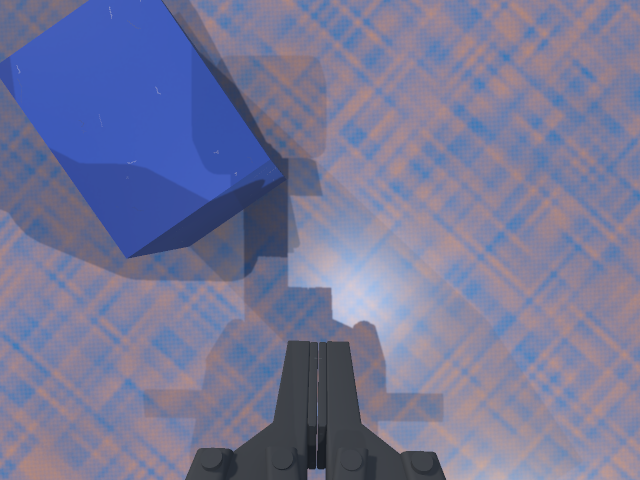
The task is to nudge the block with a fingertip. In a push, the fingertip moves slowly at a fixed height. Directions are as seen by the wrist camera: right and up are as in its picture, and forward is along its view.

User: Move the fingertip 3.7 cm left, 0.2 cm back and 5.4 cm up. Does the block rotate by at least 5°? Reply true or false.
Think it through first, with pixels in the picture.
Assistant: The push goes from (318, 365) to (185, 173).
In the picture, it goes mostly up.
The center of mass is at (168, 134). Projected to the push's height, it's at (153, 126).
The push's line passes through the center of mass.
Pushing up, through the center of mass, slides it with almost no turn.
Answer: false
